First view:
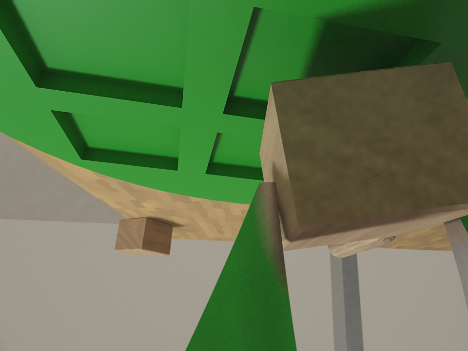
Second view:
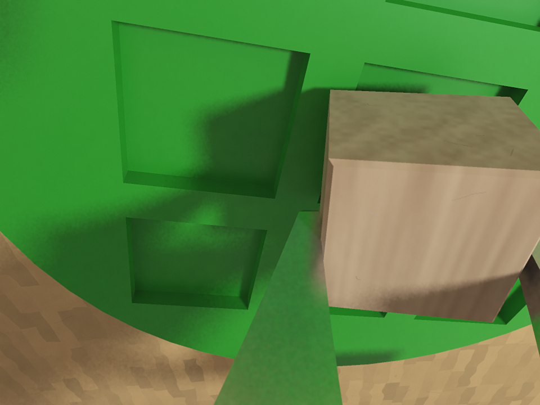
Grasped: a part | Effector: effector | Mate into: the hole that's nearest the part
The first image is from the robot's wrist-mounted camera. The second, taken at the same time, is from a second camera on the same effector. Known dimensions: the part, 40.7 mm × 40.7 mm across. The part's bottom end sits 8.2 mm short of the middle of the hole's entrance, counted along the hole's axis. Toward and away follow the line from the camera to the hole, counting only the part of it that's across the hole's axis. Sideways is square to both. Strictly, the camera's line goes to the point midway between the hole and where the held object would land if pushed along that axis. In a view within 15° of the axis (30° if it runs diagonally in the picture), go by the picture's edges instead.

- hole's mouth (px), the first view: [312, 84]
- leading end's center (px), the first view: [335, 113]
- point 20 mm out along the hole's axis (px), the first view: [314, 148]
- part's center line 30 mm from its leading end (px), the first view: [362, 219]
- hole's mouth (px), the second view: [412, 151]
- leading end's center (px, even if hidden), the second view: [400, 164]
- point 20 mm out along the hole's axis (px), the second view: [439, 195]
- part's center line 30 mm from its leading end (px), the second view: [419, 242]
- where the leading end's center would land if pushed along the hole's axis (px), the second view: [391, 148]
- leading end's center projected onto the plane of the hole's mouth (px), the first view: [334, 88]
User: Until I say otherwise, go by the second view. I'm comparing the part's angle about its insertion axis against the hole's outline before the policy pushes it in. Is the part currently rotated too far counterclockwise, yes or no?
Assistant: Yes.
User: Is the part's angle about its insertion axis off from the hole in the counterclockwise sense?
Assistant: Yes.
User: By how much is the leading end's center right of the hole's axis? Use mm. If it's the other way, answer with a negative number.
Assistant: -4.5
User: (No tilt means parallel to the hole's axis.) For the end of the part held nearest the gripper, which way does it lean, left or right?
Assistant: left
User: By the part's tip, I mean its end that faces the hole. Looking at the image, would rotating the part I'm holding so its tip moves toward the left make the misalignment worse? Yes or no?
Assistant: No
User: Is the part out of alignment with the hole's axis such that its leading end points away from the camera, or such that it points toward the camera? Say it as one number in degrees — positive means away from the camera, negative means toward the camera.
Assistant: 8
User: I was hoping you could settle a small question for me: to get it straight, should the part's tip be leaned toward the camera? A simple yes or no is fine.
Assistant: Yes
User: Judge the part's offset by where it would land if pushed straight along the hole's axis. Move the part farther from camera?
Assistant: Yes
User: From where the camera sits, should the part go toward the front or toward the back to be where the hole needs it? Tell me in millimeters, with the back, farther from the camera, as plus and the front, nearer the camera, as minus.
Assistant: +4.9 mm
